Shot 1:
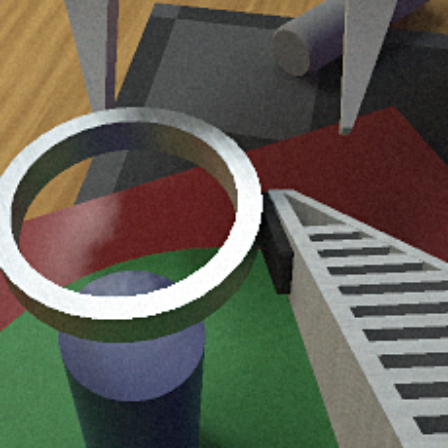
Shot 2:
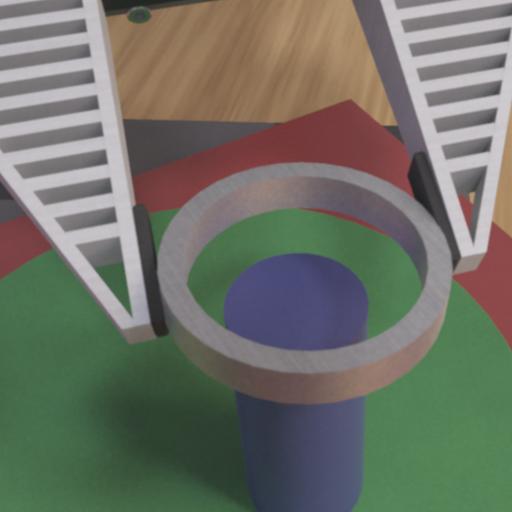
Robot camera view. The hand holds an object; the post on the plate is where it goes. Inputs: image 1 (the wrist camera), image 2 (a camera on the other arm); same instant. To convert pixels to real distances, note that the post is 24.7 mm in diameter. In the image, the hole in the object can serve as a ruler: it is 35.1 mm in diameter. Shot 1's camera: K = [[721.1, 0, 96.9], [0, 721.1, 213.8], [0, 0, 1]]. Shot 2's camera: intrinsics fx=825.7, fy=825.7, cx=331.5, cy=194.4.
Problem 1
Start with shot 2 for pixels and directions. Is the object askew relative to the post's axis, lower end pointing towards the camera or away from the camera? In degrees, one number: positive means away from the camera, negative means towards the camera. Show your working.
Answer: Lower end at [304, 286]
10 mm back along its center line: [306, 237]
If it were straight, that would be at [302, 237]
The difference has a component of 0.7 px towards the camera
At about 4.84 px/mm, that's 0.7 / 4.84 = 0.1 mm
Its upper end leans asin(0.1 / 10) = 1° that way, so its lower end points away from the camera
Answer: 1
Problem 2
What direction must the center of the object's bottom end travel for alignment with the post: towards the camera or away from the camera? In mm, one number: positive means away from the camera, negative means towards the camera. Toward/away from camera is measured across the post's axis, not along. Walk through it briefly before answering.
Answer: Shot 2: lower end at [304, 286], post at [296, 303]
Shot 1: lower end at [126, 228], post at [131, 331]
Let g be the gap along the axis, d the offset away from shot 2's camera, and s the offset to the right in shot 2
s ≈ 1.5 mm
In shot 2 it looks 2.5 mm out along the axis: 0.67 g + 0.74 d - 0.01 s = 2.5
In shot 1 it looks 16.5 mm out along the axis: 0.48 g - 0.85 d + 0.2 s = 16.5
Solving: g = 15.3 mm, d = -10.4 mm
Answer: 10.4
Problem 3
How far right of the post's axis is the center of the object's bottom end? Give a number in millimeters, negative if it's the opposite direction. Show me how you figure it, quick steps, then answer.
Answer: Lower end at [304, 286], post at [296, 303]
Gap along the axis ≈ 15.1 mm
Pushed straight on, it lands at [307, 351]
Its miss has a component of 9.2 px right
Scale that way ≈ 6.05 px/mm
Offset = 9.2 / 6.05 = 1.5 mm
Answer: 1.5
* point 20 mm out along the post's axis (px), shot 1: [124, 265]
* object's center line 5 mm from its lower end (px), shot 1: [123, 208]
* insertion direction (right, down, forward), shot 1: [0.09, 0.62, 0.78]
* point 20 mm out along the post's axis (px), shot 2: [291, 215]
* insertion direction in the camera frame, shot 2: [0.01, 0.76, 0.64]
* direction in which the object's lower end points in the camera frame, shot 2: [-0.05, 0.76, 0.65]
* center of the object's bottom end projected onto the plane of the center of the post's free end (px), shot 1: [131, 279]
